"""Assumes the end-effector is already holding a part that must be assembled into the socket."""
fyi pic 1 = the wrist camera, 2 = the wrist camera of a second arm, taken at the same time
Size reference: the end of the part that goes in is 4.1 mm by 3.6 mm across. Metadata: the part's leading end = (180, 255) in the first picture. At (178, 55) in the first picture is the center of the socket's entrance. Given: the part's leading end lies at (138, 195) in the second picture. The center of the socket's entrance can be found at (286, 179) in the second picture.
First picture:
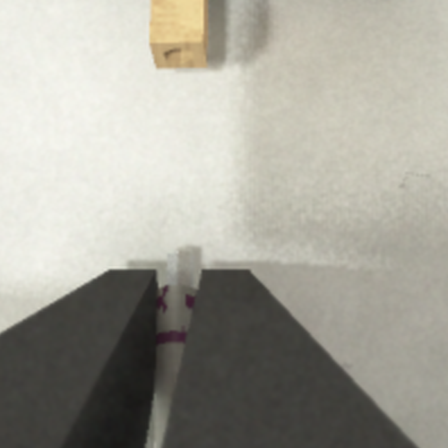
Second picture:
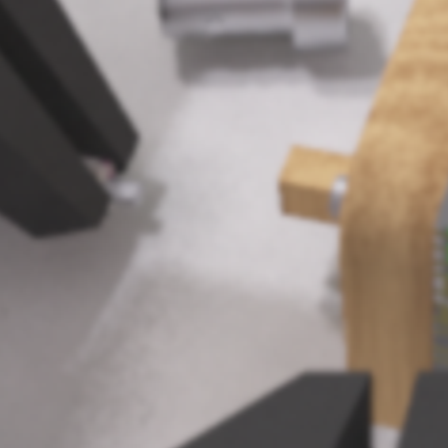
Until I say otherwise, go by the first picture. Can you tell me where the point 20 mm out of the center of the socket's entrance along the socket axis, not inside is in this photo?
(175, 187)

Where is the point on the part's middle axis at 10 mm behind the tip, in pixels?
(179, 323)

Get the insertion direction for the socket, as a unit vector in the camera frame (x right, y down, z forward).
[0.00, -0.94, 0.33]

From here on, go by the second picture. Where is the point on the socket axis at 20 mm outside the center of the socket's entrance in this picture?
(164, 156)

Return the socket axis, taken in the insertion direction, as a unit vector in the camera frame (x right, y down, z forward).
[0.97, 0.19, -0.12]

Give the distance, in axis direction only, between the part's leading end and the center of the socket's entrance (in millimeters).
26.3 mm

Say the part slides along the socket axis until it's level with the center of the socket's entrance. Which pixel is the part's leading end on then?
(292, 225)

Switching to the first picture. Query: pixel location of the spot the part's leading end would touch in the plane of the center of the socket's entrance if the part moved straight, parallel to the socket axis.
(183, 88)

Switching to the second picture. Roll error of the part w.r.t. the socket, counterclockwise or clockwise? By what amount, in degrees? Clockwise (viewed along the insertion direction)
Unclear from this view: somewhere between 12° clockwise and 16° counterclockwise. A closer look or another angle would help.

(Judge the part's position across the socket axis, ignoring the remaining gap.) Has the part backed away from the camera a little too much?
Yes

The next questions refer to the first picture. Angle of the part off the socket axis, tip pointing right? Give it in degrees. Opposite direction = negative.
0
